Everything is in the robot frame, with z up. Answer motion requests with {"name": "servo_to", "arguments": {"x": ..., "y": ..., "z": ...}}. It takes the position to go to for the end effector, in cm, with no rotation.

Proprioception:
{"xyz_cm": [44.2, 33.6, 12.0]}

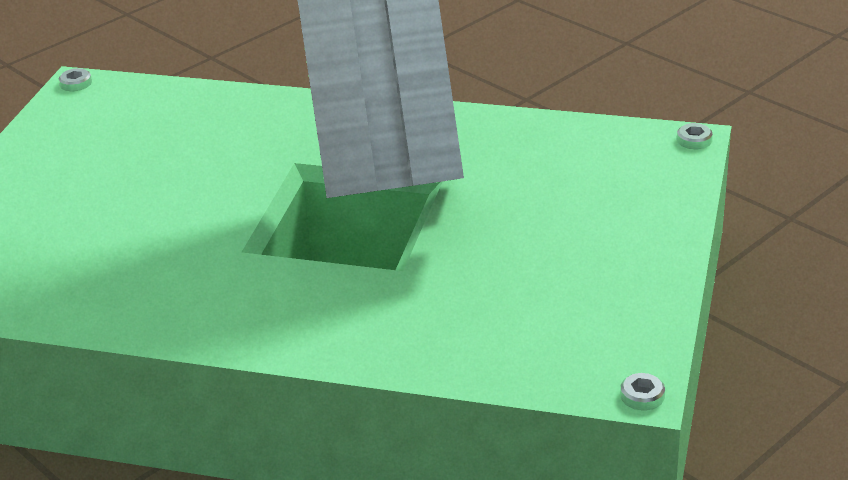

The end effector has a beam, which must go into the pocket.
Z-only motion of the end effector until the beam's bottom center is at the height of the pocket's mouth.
{"name": "servo_to", "arguments": {"x": 44.2, "y": 33.6, "z": 11.4}}
